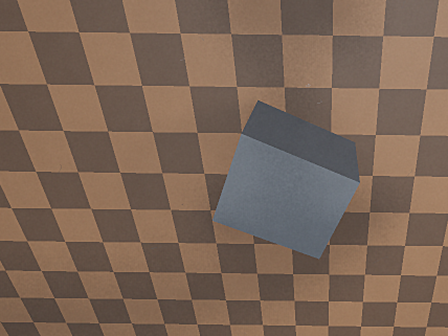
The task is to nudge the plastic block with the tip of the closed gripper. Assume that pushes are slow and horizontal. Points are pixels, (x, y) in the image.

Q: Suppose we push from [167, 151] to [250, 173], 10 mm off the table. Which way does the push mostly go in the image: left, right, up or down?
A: right

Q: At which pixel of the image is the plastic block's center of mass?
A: [288, 179]

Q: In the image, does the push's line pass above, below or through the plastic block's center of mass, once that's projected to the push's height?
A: Below it

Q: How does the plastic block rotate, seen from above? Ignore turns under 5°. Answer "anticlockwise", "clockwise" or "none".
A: anticlockwise
